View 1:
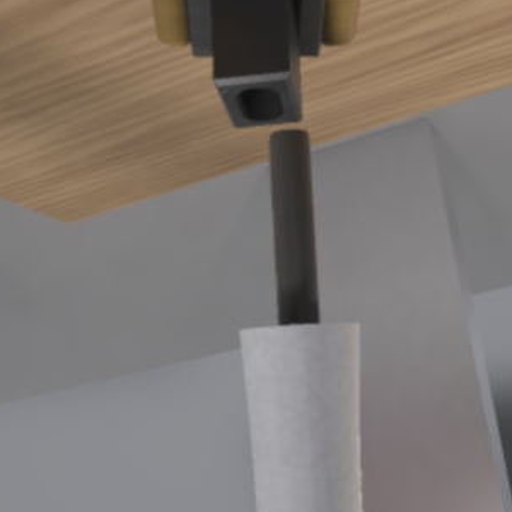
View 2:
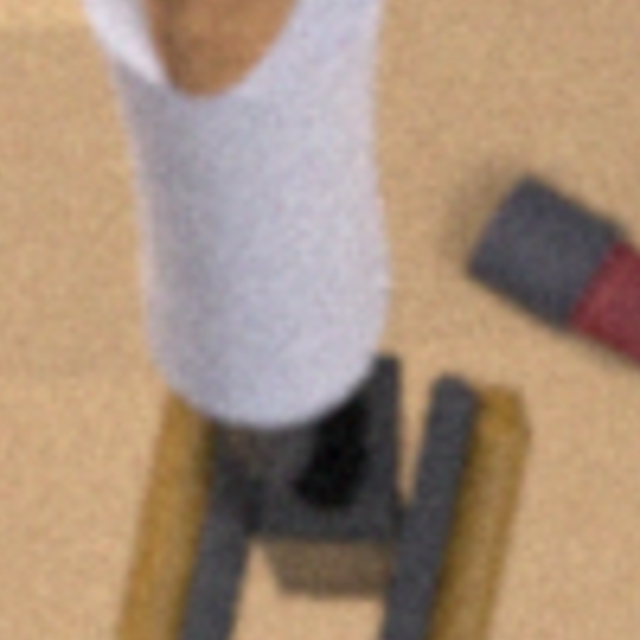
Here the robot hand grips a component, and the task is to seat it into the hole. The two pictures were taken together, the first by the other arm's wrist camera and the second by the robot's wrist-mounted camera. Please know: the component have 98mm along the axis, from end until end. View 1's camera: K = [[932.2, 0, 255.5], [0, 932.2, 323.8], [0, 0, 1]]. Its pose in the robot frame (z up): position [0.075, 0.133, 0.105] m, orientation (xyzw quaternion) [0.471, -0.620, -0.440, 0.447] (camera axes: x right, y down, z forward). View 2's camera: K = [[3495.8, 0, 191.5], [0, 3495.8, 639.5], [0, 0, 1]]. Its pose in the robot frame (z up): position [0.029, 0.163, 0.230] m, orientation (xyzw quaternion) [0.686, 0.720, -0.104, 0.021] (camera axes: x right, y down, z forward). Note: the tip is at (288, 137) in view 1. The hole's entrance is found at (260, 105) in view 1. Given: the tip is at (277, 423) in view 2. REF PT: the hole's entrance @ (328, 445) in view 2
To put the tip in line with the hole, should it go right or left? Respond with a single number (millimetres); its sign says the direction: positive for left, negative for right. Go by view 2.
-2.2

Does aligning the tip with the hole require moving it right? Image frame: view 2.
yes
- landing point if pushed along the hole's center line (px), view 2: (280, 433)
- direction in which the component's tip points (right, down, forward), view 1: [-0.05, -1.00, 0.05]
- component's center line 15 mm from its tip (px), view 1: (298, 314)
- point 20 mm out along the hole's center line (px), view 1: (268, 334)
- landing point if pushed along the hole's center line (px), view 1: (287, 104)
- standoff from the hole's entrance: 3.0 mm

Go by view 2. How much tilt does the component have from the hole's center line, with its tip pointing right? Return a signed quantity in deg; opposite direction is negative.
-1
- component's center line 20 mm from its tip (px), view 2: (263, 262)
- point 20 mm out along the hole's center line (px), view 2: (313, 372)

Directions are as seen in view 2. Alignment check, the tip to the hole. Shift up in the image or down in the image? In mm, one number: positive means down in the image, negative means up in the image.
0.6

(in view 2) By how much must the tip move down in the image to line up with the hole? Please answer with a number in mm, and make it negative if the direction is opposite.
0.6

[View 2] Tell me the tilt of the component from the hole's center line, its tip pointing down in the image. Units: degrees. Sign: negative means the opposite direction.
10

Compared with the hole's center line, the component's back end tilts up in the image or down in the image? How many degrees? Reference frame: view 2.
10 deg up

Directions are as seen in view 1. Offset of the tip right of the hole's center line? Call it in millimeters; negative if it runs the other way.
2.3

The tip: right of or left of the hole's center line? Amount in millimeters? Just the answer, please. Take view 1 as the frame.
2.3 mm right

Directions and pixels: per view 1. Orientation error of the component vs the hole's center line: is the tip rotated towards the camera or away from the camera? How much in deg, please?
10 deg towards

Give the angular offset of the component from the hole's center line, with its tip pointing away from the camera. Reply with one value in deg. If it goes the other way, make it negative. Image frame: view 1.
-10
